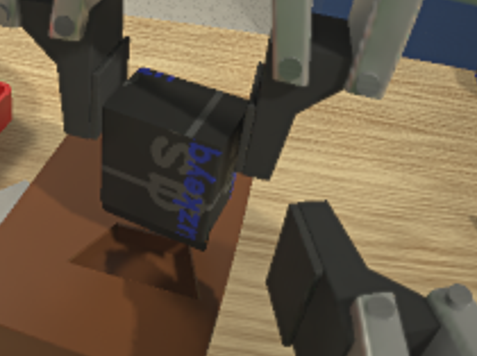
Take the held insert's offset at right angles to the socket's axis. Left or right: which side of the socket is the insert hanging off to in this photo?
right
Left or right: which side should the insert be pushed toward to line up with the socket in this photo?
left
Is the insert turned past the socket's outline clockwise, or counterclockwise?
clockwise
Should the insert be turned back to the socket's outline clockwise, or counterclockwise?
counterclockwise
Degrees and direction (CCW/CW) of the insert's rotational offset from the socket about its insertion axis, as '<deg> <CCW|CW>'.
10.1 CW
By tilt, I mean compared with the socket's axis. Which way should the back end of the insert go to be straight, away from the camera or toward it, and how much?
Away from the camera, 3.0 degrees.
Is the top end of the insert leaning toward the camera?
Yes
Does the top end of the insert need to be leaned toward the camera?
No
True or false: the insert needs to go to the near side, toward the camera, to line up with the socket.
True
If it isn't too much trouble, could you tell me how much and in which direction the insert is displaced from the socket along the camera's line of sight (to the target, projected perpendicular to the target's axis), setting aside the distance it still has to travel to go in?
9.9 mm away from the camera
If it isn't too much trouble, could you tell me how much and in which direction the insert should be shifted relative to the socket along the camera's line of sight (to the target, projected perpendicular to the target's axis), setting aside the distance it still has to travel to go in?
9.9 mm toward the camera
